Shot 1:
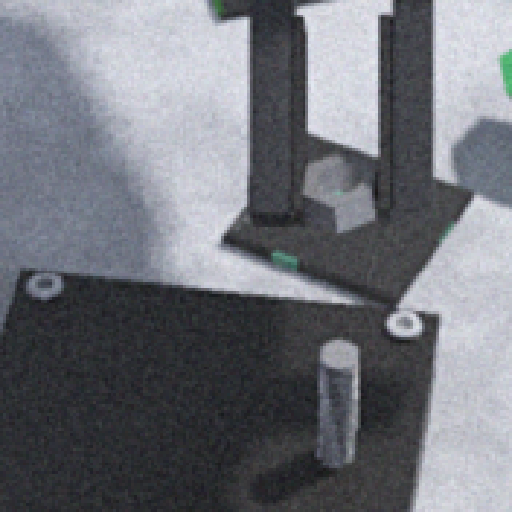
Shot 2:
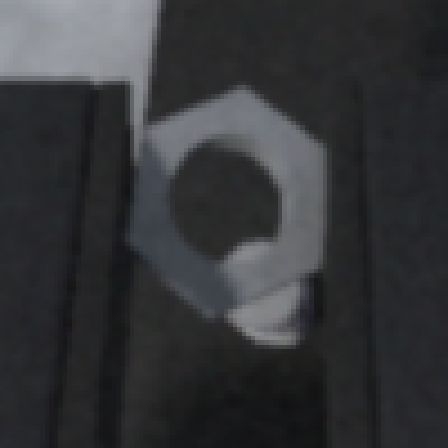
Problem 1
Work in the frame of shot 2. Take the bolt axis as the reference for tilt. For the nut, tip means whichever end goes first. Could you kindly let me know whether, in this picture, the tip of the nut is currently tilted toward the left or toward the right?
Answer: The tip is tilted toward the left.

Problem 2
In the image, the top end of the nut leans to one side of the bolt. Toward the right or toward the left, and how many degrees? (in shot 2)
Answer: Toward the right, 8°

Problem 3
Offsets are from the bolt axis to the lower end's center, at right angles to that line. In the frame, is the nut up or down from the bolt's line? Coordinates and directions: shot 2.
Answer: It's up from the line in the frame.
